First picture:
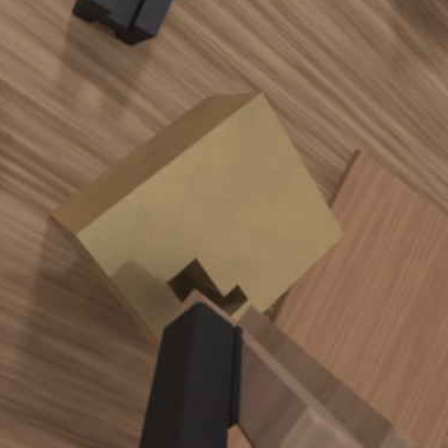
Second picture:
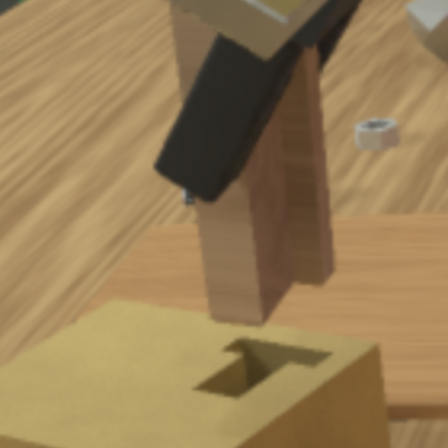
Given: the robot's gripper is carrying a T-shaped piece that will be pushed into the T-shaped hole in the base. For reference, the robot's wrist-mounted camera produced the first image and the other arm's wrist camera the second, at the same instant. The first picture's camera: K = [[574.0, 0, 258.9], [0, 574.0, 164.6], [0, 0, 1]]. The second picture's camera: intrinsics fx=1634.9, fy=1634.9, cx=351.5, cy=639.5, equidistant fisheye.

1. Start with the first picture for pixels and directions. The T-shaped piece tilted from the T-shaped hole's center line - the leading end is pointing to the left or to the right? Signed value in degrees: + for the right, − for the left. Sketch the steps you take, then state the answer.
Leading end at [210, 325]
50 mm back along its center line: [294, 421]
If it were straight, that would be at [330, 413]
The difference has a component of 36.0 px to the left
At about 4.95 px/mm, that's 36.0 / 4.95 = 7.3 mm
Its tail end leans asin(7.3 / 50) = 8° that way, so its leading end points to the right
=> 8

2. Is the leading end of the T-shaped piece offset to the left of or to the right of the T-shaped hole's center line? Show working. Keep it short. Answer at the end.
Leading end at [210, 325], T-shaped hole at [202, 298]
Gap along the axis ≈ 14.5 mm
Pushed straight in, it lands at [188, 308]
Its miss has a component of 13.9 px to the left
Scale that way ≈ 3.4 px/mm
Offset = 13.9 / 3.4 = 4.1 mm
=> left

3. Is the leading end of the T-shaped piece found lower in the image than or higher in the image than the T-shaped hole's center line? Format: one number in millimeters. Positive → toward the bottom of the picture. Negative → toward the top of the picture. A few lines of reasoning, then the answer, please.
Leading end at [210, 325], T-shaped hole at [202, 298]
Gap along the axis ≈ 14.5 mm
Pushed straight in, it lands at [188, 308]
Its miss has a component of 8.2 px toward the bottom of the picture
Scale that way ≈ 3.54 px/mm
Offset = 8.2 / 3.54 = 2.3 mm
=> 2.3

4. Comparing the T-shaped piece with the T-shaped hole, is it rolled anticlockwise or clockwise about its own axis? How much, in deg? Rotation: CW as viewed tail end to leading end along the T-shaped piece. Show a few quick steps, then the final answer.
Across its leading end, its midline runs from [187, 355] to [233, 296]
Matched to the T-shaped hole, that would run from [182, 349] to [238, 302]
So it's rolled about 14° anticlockwise
=> anticlockwise, 14°
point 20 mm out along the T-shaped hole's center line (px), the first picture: [235, 320]
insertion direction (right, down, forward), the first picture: [-0.50, -0.07, 0.87]
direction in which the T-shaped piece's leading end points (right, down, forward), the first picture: [-0.36, -0.07, 0.93]
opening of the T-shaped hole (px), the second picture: [251, 368]
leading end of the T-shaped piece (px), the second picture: [259, 297]
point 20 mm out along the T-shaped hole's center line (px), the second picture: [234, 264]
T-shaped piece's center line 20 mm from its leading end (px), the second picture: [248, 194]
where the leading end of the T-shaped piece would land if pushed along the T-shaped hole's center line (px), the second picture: [271, 373]

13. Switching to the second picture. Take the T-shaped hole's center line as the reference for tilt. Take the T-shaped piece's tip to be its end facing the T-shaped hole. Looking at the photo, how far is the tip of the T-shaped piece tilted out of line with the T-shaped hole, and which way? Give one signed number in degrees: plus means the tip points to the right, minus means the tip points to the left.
-2°

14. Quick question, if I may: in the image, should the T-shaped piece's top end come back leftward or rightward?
It should come back 2° leftward.

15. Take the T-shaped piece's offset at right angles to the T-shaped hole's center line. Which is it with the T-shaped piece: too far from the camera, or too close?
Too close to the camera, 3.3 mm.
